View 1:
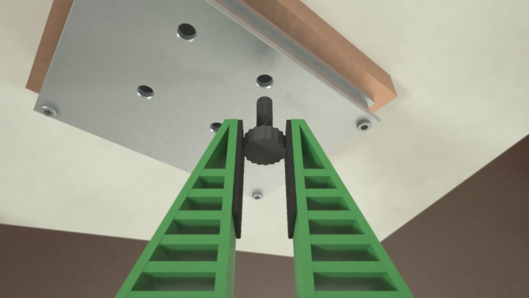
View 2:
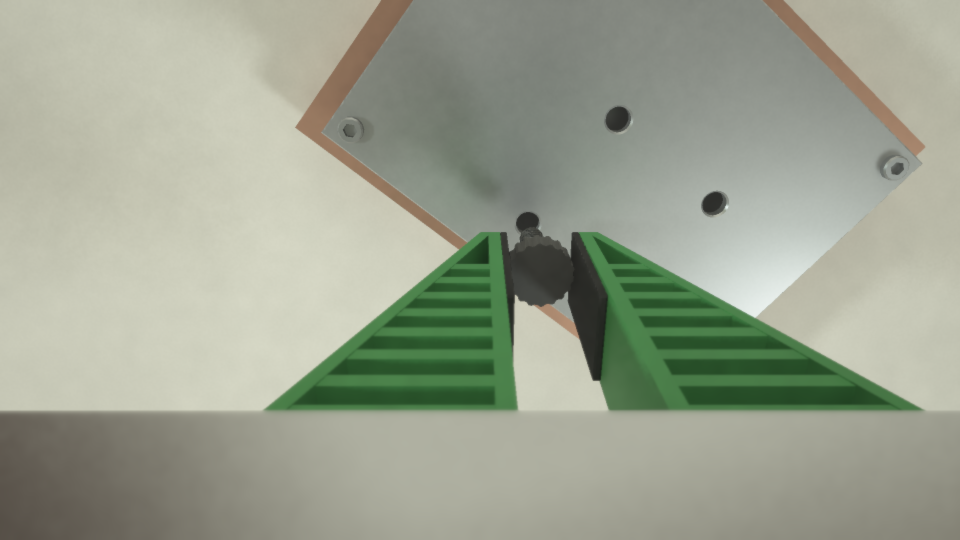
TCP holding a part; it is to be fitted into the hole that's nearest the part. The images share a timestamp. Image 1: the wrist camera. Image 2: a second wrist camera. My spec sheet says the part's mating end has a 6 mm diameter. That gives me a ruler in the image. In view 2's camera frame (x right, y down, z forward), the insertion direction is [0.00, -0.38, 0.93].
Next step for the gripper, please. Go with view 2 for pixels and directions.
It's lined up and straight, so push it straight in.
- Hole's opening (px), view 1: [264, 81]
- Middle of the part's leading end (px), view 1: [264, 101]
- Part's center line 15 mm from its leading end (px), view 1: [264, 131]
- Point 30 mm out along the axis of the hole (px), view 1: [264, 139]
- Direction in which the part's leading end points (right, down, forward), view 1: [0.00, -0.78, 0.63]
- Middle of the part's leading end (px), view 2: [531, 238]
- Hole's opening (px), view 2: [528, 224]
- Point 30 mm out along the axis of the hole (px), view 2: [538, 266]
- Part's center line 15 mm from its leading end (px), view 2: [536, 260]
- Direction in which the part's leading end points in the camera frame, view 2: [0.00, -0.38, 0.93]
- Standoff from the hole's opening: 11.4 mm
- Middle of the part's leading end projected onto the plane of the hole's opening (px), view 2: [528, 224]
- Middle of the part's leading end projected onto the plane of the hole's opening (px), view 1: [264, 81]
